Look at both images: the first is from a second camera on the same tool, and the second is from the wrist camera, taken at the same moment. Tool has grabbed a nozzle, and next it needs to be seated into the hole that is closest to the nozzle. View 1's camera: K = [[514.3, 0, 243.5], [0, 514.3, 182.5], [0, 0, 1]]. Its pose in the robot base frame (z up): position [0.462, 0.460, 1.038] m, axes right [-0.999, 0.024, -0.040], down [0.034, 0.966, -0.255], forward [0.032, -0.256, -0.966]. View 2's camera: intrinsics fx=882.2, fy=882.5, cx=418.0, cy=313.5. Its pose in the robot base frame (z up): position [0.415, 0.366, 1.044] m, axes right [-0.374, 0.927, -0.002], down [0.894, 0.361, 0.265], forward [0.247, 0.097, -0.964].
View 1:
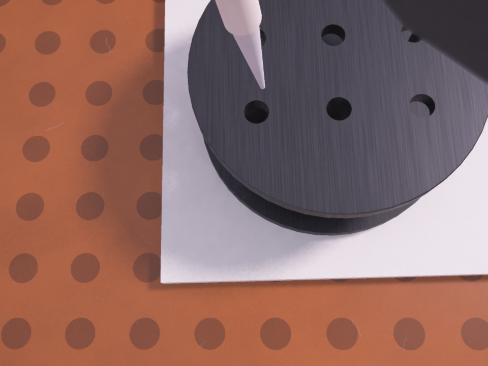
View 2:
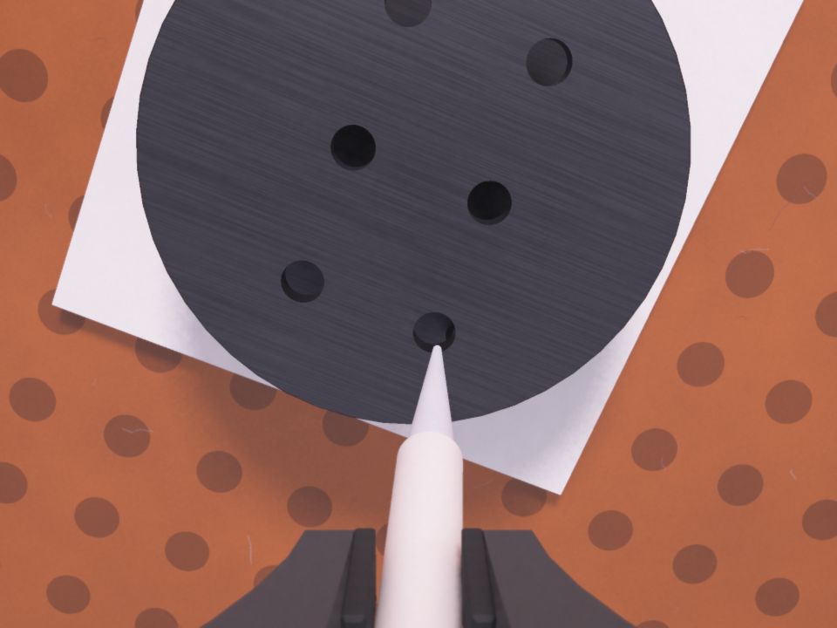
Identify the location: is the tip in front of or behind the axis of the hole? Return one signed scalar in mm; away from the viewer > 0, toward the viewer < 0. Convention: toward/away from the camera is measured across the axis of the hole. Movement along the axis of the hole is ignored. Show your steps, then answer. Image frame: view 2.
View 2: tip at (437, 349), hole at (434, 332)
View 1: tip at (262, 86), hole at (256, 111)
Let g be the gap along the axis, d the offset away from view 2's camera, and s the offset to the right in view 2
s ≈ 0.4 mm
In view 2 it looks 3.1 mm out along the axis: 0.29 g + 0.96 d = 3.1
In view 1 it looks 7.8 mm out along the axis: 0.38 g - 0.39 d - 0.84 s = 7.8
Solving: g = 18.9 mm, d = -2.5 mm
So: -2.5
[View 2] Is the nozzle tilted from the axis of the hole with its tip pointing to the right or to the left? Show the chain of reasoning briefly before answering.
Tip at (437, 349)
50 mm back along its center line: (427, 501)
If it were straight, that would be at (444, 463)
The difference has a component of 19.1 px to the left
At about 7.49 px/mm, that's 19.1 / 7.49 = 2.6 mm
Its tail end leans asin(2.6 / 50) = 3° that way, so its tip points to the right
So: right
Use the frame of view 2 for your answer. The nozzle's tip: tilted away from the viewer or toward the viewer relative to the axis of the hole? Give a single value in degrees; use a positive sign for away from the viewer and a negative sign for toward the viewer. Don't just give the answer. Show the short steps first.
If it were straight, the nozzle would be seen about 18° from end-on
It's seen about 24° from end-on
Its tail end leans 24 - 18 = 6° away from the viewer, so its tip points toward the viewer
So: -6
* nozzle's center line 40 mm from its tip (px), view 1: (242, 17)
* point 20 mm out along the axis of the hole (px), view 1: (255, 87)
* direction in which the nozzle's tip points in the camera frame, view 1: [0.16, 0.25, 0.96]
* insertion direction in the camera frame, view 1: [0.04, 0.25, 0.97]
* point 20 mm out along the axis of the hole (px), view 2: (435, 363)
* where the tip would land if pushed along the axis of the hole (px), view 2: (435, 321)
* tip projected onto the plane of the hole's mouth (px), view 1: (262, 109)
